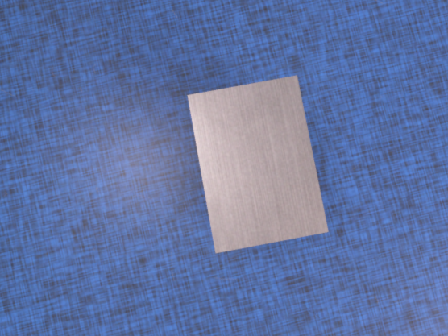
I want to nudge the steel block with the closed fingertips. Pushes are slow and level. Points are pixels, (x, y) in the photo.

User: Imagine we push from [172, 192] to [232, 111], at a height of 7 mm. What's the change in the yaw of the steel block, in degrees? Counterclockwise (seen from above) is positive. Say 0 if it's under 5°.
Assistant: -33
